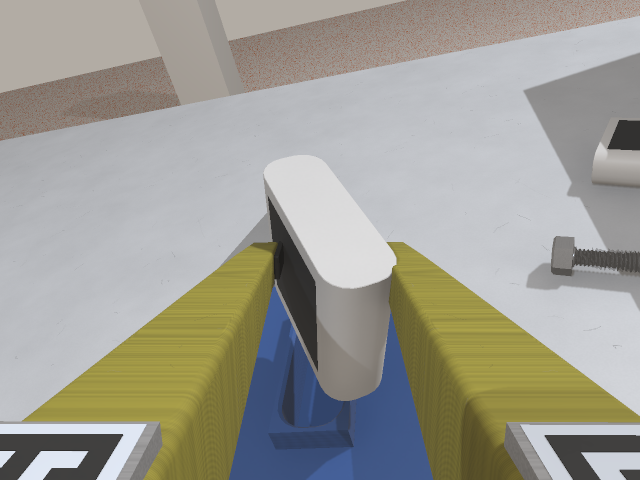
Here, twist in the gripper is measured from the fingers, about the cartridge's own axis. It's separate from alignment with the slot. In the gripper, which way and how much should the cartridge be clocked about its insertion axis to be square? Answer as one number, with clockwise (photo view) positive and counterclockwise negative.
23°
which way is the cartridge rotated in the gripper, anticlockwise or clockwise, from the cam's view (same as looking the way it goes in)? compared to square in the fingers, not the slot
anticlockwise
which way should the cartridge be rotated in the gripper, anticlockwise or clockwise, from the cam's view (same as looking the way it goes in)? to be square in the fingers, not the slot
clockwise
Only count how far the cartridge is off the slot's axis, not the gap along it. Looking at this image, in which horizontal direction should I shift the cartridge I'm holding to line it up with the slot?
To the left.
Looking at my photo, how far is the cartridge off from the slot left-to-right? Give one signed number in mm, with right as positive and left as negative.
+5 mm
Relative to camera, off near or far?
Near
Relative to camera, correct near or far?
Far
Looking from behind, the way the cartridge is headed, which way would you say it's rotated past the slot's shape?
Counterclockwise.
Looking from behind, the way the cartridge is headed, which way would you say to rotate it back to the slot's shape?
Clockwise.
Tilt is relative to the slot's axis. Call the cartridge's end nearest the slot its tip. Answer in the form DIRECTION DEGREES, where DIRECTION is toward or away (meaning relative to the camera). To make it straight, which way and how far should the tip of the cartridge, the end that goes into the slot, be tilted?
toward 11
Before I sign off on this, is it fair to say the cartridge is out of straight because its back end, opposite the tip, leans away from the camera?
No
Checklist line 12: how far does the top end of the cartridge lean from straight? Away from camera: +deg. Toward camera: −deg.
-11°
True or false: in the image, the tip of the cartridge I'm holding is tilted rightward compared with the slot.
False
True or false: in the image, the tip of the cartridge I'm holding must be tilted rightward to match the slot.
True
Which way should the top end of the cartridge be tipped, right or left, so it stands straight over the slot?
It should be tipped left.
